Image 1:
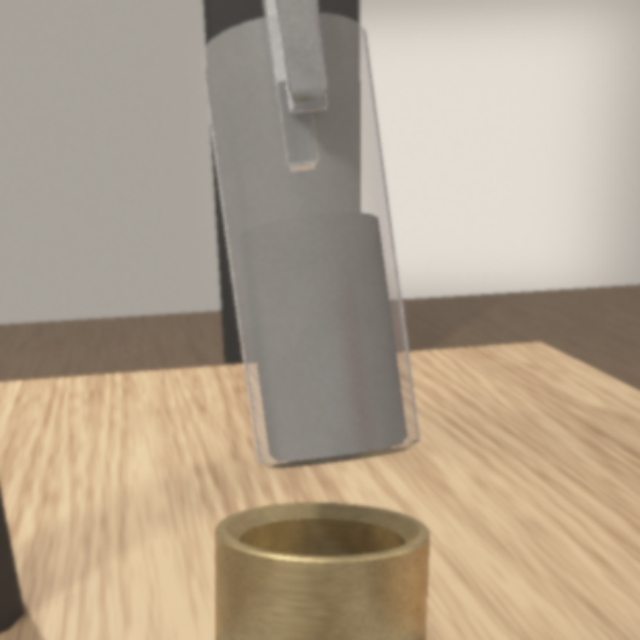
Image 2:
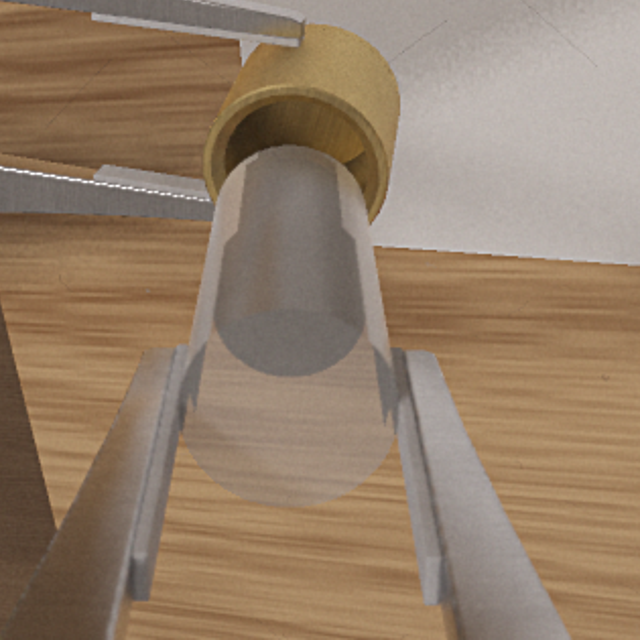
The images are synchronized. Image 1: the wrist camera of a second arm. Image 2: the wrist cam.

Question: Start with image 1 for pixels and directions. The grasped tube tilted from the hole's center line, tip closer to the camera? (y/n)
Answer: Yes

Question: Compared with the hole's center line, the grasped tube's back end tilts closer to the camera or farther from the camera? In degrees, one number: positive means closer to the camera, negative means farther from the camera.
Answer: -7.9

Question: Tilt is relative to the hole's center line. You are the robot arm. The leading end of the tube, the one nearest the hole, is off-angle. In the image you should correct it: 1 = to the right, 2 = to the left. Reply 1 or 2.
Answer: 2

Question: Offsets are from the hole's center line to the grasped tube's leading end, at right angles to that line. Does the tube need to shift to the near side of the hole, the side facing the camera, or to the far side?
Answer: near

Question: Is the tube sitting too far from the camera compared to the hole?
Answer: Yes
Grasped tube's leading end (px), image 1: [339, 457]
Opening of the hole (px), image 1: [322, 527]
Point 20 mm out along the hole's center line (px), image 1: [325, 394]
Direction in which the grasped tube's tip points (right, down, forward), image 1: [0.14, 0.99, 0.04]
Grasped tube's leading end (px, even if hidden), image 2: [290, 215]
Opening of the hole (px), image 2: [294, 172]
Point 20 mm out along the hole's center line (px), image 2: [274, 231]
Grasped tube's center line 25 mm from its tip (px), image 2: [290, 279]
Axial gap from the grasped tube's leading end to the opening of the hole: 10 mm
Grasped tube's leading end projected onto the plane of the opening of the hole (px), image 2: [300, 186]
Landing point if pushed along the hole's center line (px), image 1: [338, 525]

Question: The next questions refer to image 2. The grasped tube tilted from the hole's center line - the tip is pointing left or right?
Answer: Left
